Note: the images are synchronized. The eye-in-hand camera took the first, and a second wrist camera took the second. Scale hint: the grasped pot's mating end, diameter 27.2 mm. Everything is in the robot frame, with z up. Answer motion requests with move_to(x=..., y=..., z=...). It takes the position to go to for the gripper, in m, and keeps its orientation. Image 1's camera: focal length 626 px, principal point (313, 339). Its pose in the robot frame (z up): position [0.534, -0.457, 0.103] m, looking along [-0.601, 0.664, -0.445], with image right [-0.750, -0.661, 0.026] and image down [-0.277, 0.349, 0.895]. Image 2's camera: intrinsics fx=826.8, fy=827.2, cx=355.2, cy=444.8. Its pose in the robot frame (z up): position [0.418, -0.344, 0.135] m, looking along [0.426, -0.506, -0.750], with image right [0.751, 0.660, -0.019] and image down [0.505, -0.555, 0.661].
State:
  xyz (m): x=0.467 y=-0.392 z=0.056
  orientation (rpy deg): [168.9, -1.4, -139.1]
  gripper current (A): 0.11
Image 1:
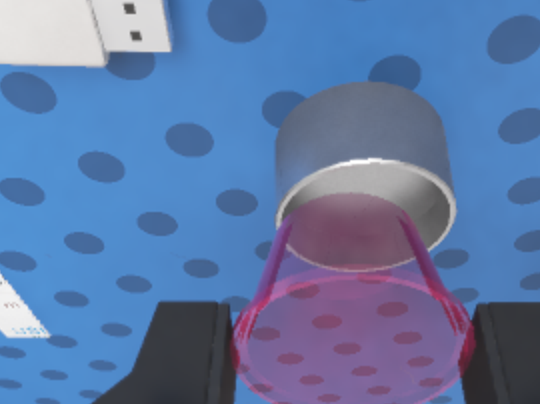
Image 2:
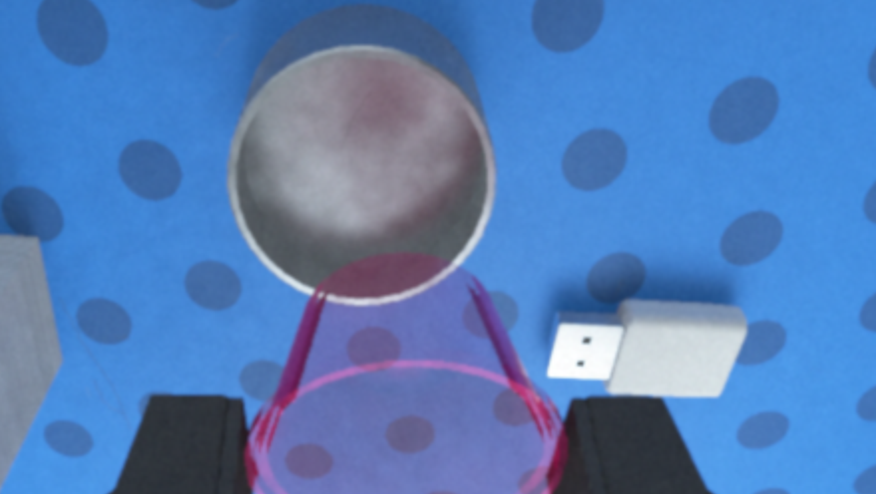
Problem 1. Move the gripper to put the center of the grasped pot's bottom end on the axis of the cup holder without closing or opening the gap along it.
move_to(x=0.454, y=-0.386, z=0.056)

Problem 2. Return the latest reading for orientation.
[168.9, -1.4, -139.1]
